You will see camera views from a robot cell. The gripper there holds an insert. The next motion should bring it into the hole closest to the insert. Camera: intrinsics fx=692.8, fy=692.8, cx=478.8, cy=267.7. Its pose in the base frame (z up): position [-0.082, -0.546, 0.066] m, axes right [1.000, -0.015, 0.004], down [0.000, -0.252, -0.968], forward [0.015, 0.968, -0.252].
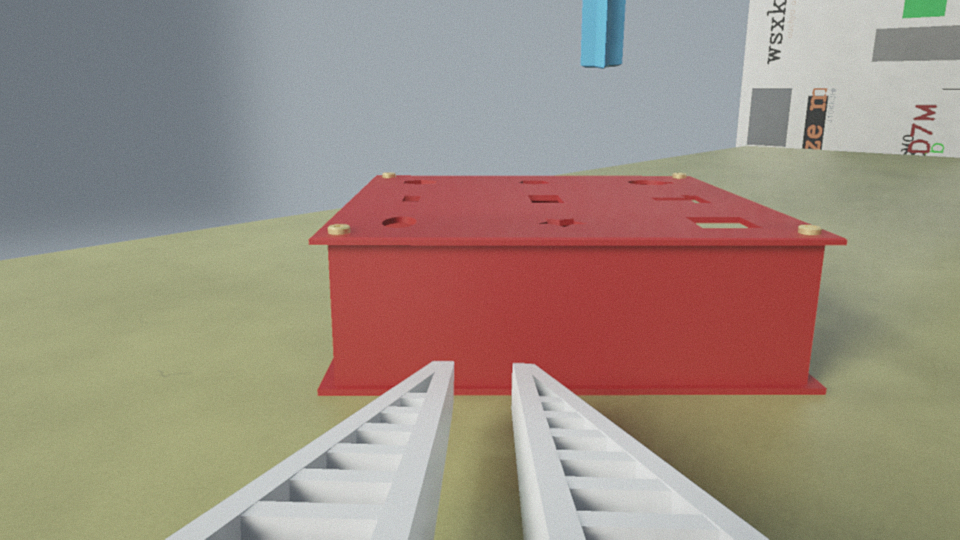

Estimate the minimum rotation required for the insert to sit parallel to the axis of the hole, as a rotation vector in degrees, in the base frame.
[-11, 2, 0]
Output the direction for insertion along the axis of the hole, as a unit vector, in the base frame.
[0.00, 0.00, -1.00]
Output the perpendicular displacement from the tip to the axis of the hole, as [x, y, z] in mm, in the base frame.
[-7.4, -0.2, 0.0]
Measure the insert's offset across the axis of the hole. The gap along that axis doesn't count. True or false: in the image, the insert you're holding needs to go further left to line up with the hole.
True
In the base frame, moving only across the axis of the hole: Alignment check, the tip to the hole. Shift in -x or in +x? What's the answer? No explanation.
-x
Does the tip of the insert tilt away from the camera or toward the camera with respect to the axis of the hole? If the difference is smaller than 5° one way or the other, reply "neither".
away
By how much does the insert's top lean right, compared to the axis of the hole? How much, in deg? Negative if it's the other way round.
0
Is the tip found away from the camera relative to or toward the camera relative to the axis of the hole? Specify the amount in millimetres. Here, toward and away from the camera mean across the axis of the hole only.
away, 1 mm
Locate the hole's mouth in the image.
(561, 222)
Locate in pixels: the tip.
(600, 66)
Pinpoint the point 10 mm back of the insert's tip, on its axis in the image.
(602, 18)
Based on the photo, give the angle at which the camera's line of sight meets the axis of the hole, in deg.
79°
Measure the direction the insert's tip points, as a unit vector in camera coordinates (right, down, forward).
[0.03, 0.90, 0.44]
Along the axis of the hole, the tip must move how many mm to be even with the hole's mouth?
35 mm
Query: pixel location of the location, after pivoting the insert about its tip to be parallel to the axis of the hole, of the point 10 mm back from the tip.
(602, 18)
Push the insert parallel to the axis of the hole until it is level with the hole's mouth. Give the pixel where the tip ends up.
(592, 222)
